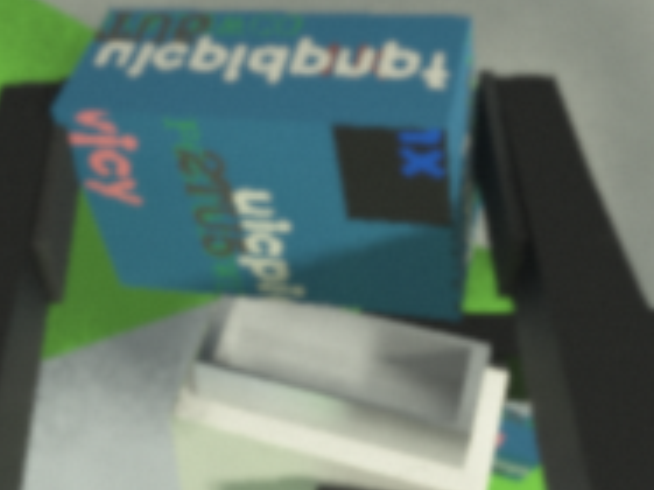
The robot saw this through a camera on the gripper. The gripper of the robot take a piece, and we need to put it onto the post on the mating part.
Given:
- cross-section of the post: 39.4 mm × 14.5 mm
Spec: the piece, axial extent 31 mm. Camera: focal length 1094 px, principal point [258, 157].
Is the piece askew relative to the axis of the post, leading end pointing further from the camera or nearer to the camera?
Nearer
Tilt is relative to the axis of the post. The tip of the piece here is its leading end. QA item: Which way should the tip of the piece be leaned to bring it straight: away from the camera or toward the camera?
The tip should be leaned 4° away from the camera.
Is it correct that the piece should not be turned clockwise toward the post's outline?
No
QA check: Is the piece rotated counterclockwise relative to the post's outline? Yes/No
Yes
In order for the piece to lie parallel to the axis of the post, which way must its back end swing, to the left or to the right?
Right
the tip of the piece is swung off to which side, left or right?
right
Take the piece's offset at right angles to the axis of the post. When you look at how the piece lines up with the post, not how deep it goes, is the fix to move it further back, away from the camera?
No
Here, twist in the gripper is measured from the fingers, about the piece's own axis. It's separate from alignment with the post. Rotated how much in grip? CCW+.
-15°
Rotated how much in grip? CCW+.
-15°
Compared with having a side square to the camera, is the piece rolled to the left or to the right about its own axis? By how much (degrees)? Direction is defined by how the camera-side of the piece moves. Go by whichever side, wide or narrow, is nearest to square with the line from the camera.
Left, 23°
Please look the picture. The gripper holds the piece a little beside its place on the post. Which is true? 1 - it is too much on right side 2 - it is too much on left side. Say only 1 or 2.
2
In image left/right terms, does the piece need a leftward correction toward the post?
No
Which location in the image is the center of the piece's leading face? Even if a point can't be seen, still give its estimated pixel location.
[300, 247]
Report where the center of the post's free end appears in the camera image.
[342, 353]
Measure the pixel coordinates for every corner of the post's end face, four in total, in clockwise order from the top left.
[226, 281], [490, 345], [472, 434], [193, 361]
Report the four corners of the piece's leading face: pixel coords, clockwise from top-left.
[167, 184], [480, 207], [461, 322], [121, 286]
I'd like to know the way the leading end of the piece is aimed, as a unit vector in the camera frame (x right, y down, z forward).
[0.17, 0.72, 0.67]
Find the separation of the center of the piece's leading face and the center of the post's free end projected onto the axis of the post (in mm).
21 mm
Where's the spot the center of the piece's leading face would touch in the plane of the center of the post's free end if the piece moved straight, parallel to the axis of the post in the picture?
[299, 337]
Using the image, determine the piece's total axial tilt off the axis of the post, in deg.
10°
